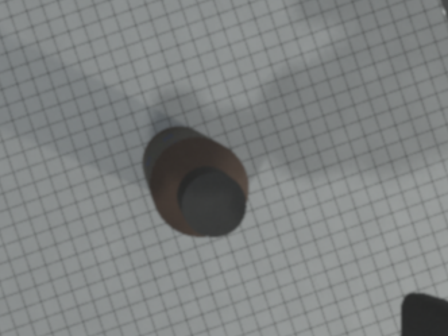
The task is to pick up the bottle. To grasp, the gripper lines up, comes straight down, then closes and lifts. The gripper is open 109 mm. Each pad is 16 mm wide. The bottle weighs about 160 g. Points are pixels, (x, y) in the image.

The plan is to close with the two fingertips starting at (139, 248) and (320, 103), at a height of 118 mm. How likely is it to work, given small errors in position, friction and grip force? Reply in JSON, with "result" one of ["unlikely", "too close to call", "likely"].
{"result": "likely"}
